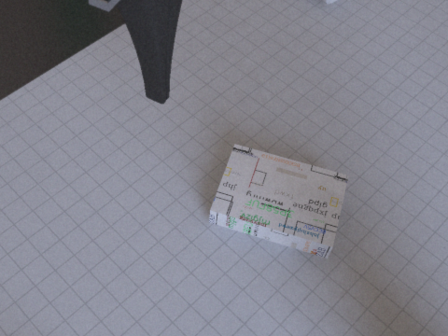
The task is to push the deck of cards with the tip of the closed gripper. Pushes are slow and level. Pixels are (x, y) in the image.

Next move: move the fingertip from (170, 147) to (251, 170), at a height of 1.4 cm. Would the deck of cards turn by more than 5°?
Yes
